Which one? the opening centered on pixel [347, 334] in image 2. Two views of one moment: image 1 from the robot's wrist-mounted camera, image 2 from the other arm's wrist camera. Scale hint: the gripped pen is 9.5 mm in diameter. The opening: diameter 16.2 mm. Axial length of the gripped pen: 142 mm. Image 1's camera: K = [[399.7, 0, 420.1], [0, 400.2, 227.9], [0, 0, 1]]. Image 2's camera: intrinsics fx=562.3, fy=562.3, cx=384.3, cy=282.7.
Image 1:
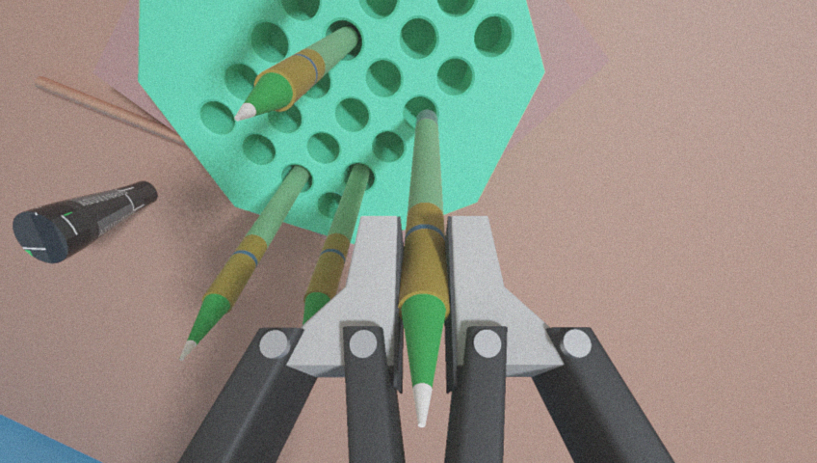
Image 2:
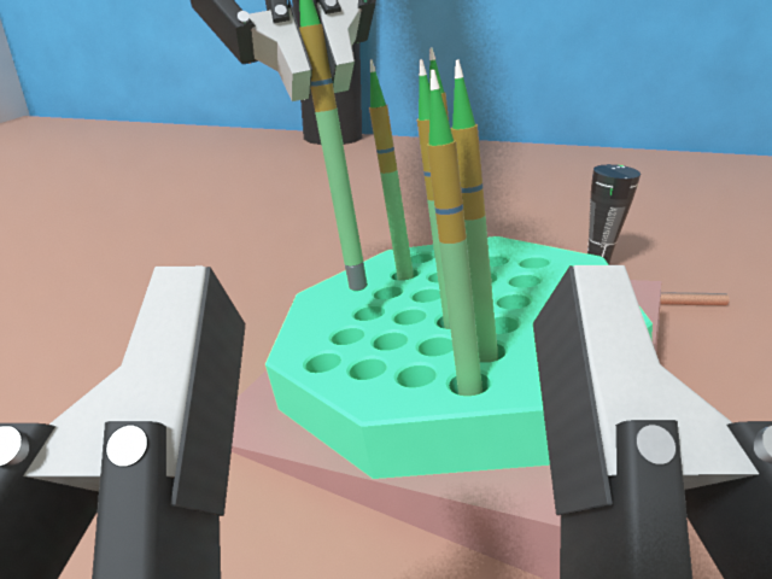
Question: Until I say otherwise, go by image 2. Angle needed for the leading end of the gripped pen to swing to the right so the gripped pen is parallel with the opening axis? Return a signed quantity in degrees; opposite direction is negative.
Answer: +1

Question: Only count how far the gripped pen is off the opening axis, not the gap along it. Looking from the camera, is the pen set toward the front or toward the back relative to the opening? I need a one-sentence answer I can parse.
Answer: It is set toward the back.

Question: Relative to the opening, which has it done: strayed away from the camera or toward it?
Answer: away
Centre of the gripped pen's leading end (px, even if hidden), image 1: (427, 119)
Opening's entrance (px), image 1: (454, 77)
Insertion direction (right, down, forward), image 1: [0.00, -0.52, 0.85]
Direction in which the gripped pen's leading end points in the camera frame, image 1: [0.02, -0.52, 0.85]
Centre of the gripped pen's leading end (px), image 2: (358, 287)
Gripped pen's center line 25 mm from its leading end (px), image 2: (350, 241)
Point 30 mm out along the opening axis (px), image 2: (335, 278)
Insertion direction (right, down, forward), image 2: [0.16, 0.90, 0.42]
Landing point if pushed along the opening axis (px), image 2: (364, 315)
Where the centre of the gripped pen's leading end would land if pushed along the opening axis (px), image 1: (426, 110)

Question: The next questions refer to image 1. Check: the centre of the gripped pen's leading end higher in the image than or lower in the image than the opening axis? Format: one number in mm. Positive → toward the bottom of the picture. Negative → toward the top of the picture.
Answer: +14.6

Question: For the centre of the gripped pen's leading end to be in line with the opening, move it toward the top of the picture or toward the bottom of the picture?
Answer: Up
